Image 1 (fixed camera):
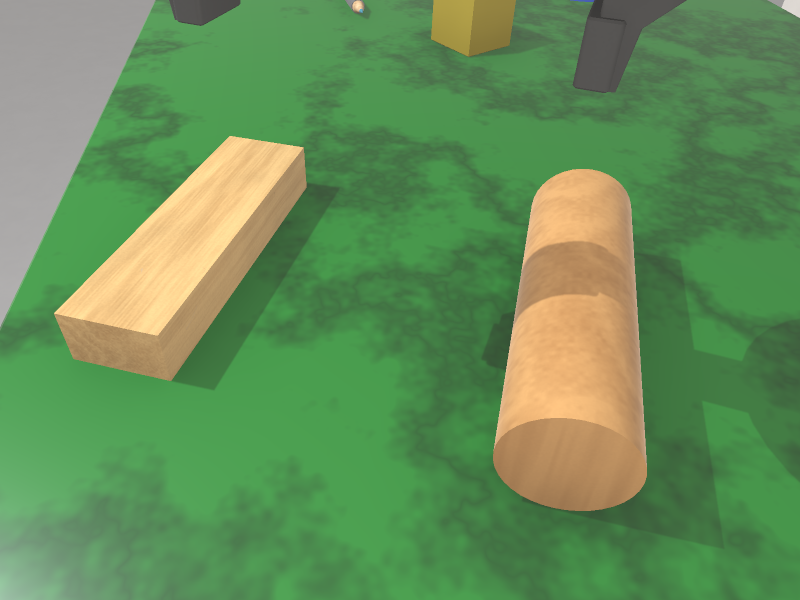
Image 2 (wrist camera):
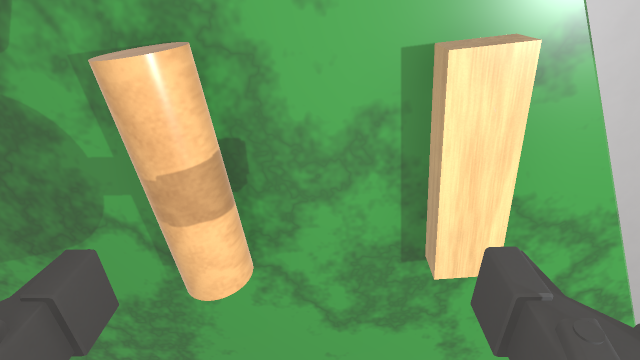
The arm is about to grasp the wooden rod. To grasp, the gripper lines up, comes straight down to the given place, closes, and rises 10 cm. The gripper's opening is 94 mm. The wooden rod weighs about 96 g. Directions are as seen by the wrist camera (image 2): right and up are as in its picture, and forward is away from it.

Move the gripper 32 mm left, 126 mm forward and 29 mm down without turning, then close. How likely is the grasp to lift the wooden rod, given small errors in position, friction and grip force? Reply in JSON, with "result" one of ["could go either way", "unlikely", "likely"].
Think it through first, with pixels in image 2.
Open fingertips: (180, 268) and (331, 267)
Their height above the table: 13 mm
Way in: clear.
The fingers overlap it by 27 mm from their tips.
Width at the pads: 40 mm
Once gripped, the pads press on it about 5° from head-on.
Weight: about 96 g
Center of mass: (187, 182), 63 mm horizontally from the middle of where it's gripped
The pads can hold that.
Answer: {"result": "likely"}

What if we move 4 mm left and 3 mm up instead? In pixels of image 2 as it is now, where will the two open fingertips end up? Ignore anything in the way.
(94, 266) and (460, 264)
